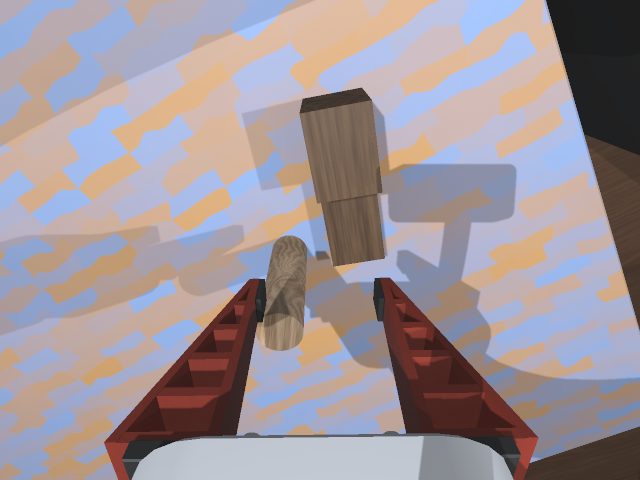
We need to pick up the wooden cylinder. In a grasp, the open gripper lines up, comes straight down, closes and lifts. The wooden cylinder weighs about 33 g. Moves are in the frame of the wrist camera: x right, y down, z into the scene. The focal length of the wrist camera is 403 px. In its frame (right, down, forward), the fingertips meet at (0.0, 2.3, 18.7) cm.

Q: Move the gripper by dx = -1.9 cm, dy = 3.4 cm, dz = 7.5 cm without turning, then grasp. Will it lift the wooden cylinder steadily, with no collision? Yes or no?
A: No
